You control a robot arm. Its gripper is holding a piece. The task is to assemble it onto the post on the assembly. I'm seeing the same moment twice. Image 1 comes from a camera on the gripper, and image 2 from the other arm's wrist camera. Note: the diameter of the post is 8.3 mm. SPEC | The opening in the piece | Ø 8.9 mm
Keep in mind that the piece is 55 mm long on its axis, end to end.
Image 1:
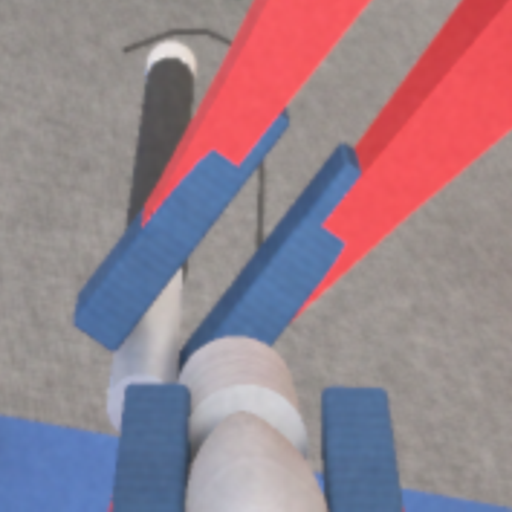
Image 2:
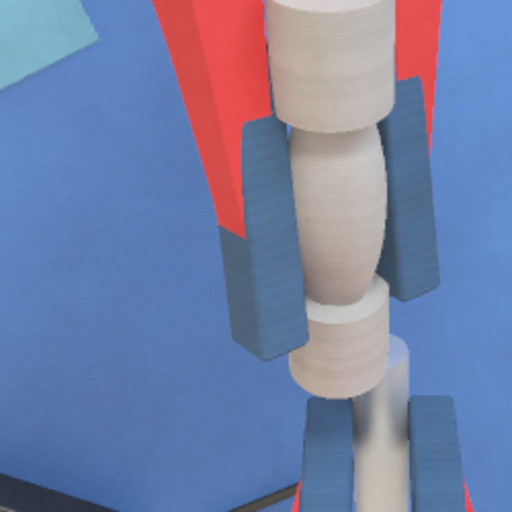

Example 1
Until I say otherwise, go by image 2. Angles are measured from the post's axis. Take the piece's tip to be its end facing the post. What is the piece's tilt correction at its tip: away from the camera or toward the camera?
The tip needs 6.5° toward the camera.

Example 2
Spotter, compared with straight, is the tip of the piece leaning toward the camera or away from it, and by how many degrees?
Away from the camera, 6.5°

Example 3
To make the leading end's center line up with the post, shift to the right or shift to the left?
Right

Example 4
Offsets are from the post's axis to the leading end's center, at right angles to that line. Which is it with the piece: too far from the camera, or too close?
Too close to the camera, 10.9 mm.

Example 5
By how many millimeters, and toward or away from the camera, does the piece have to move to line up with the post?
10.9 mm away from the camera.

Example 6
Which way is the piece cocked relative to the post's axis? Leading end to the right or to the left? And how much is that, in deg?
Left, 0.3 deg
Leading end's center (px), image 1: (234, 393)
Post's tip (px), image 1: (141, 407)
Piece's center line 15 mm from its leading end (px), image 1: (246, 459)
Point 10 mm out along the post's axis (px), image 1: (137, 456)
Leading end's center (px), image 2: (338, 361)
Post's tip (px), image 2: (379, 350)
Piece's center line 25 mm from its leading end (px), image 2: (335, 208)
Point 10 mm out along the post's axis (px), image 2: (379, 291)
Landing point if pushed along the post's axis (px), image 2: (339, 402)
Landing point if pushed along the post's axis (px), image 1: (233, 364)

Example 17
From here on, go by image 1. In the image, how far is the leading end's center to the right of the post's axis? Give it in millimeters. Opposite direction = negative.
10.8

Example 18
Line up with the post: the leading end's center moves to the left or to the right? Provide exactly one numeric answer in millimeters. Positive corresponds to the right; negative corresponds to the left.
-10.8
